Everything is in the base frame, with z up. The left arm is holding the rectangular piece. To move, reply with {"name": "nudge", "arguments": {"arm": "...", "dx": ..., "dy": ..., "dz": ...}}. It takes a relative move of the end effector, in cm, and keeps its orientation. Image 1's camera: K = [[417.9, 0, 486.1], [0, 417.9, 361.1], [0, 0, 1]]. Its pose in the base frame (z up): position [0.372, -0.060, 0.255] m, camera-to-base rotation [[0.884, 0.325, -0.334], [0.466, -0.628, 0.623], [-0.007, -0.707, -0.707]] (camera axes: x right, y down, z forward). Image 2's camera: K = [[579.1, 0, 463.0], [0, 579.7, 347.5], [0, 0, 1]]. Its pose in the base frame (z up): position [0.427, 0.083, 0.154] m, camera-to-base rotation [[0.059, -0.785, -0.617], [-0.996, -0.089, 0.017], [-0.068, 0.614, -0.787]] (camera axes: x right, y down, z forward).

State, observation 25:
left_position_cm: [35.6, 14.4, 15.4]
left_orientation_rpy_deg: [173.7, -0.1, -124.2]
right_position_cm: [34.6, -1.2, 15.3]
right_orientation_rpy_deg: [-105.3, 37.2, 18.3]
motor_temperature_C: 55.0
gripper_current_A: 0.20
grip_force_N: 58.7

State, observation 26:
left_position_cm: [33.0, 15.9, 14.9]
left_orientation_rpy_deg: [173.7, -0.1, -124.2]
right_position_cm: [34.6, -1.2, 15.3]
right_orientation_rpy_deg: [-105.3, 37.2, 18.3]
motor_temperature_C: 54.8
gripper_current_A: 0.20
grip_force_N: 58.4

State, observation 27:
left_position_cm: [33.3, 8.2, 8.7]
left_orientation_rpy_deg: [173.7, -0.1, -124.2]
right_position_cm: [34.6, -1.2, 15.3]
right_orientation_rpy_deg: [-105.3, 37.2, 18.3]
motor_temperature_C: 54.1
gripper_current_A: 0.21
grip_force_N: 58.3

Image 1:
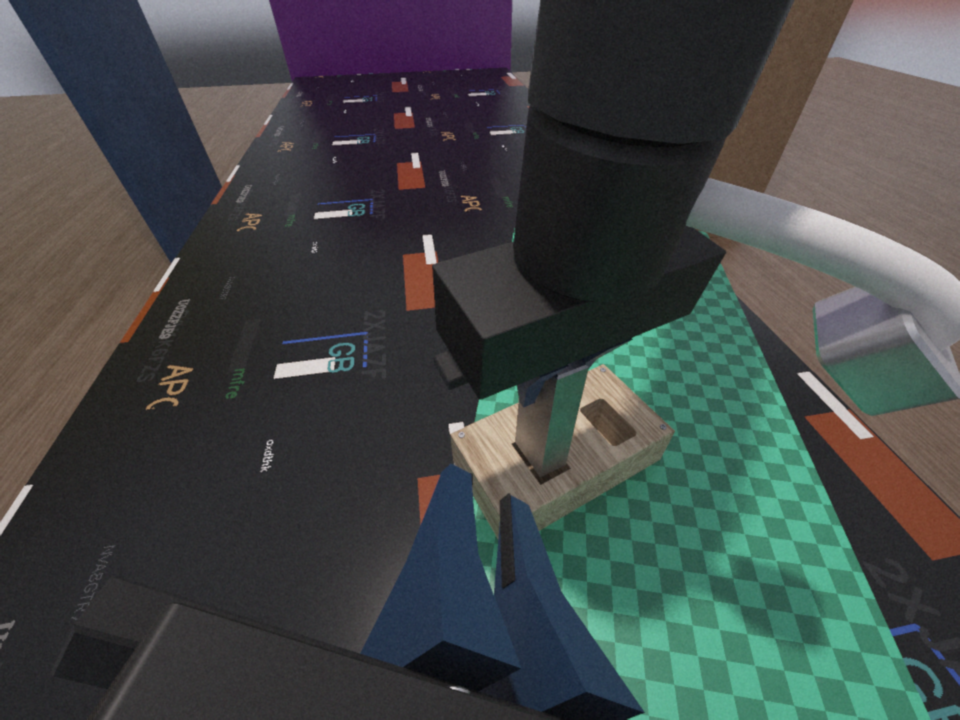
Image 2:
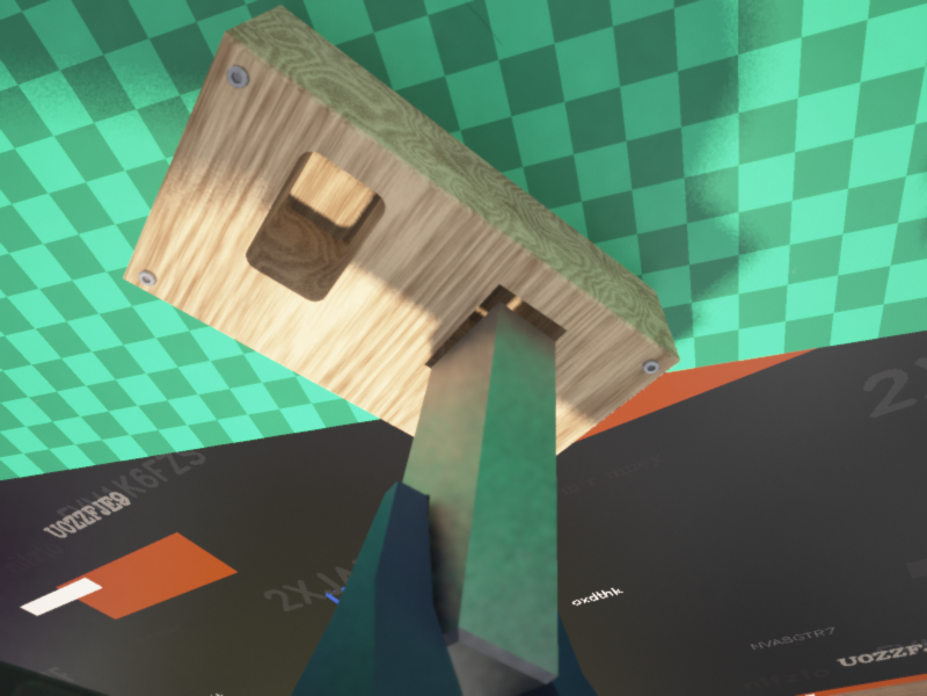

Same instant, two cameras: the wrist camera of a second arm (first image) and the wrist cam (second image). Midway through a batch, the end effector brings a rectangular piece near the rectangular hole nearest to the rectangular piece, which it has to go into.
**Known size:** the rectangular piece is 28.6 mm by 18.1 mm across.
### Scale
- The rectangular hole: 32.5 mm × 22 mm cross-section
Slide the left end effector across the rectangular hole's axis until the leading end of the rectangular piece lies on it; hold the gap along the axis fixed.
{"name": "nudge", "arguments": {"arm": "left", "dx": 0.1, "dy": 0.0, "dz": 0.0}}
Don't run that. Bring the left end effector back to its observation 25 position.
{"name": "nudge", "arguments": {"arm": "left", "dx": 2.3, "dy": 6.2, "dz": 6.7}}
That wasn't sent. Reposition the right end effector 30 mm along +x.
{"name": "nudge", "arguments": {"arm": "right", "dx": 3.0, "dy": 0.0, "dz": 0.0}}
